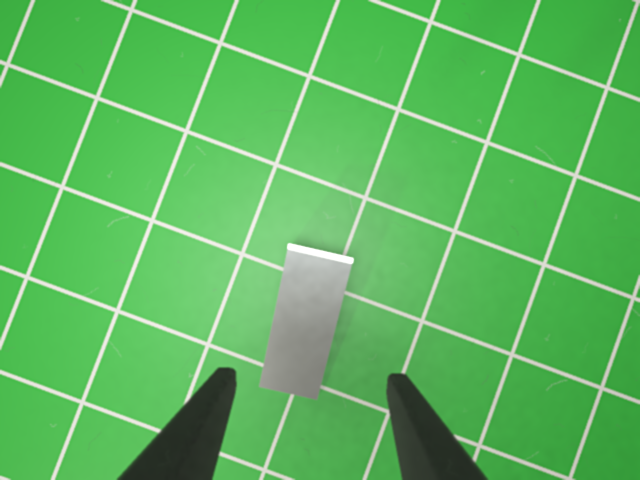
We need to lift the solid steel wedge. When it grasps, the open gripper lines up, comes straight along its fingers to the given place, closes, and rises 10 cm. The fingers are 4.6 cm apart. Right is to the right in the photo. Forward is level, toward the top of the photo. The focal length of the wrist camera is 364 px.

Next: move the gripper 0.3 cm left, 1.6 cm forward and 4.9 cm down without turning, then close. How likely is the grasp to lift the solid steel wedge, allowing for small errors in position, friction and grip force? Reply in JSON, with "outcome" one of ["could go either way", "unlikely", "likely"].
{"outcome": "could go either way"}
